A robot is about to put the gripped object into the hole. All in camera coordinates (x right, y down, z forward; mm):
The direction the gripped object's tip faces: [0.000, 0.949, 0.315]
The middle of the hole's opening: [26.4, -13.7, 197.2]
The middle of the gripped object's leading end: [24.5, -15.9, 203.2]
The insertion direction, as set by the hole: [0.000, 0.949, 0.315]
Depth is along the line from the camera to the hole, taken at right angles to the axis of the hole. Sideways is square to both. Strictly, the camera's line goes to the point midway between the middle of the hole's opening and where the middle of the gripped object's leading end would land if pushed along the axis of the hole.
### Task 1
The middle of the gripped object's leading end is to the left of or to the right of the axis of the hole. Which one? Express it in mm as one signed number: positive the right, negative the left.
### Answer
-2.7
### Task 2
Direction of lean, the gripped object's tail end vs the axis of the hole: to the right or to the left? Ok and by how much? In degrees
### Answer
0 degrees
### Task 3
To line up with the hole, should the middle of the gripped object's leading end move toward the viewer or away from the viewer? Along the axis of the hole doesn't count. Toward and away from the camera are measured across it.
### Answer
toward
